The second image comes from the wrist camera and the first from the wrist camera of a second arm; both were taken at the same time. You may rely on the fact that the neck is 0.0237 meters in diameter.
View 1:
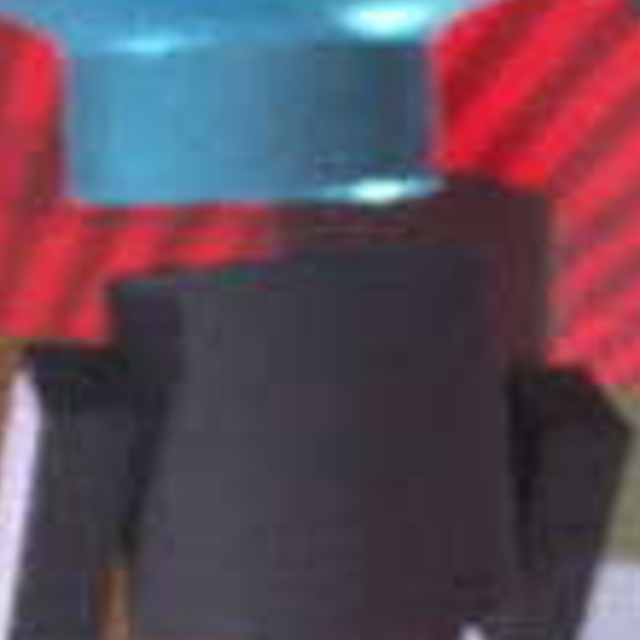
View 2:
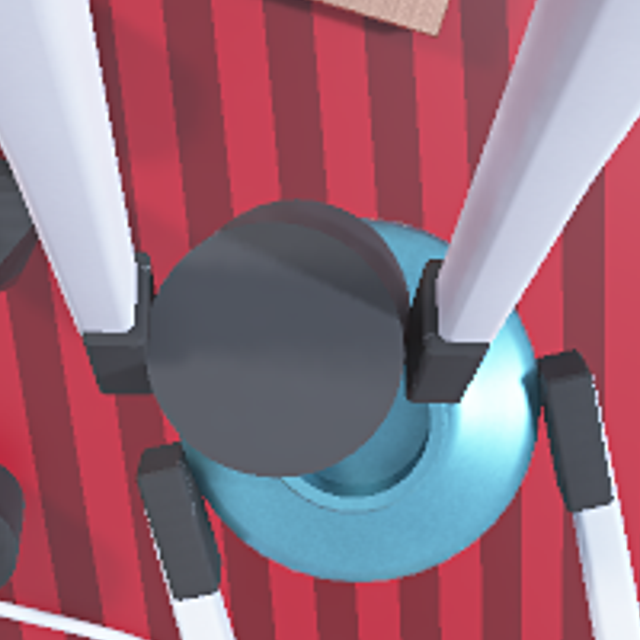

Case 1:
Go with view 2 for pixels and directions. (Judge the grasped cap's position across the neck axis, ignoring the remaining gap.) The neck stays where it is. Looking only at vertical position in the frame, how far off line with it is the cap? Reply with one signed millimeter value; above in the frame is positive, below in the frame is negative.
+14 mm
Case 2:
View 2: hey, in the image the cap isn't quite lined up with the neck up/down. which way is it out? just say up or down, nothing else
up
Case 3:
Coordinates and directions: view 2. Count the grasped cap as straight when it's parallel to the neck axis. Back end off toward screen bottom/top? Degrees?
Toward screen bottom, 5.7°
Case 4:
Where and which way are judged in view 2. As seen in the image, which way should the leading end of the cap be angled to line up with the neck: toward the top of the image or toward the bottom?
bottom
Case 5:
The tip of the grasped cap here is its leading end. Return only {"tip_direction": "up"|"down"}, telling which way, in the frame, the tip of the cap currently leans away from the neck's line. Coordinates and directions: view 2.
{"tip_direction": "up"}
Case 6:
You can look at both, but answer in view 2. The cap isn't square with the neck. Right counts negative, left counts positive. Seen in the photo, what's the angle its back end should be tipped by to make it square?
-1.5°
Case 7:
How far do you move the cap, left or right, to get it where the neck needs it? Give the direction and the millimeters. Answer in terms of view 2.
7 mm right
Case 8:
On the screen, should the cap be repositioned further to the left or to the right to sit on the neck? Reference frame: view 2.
It should be repositioned further to the right.
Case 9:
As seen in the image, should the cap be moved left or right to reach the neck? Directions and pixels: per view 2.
Right
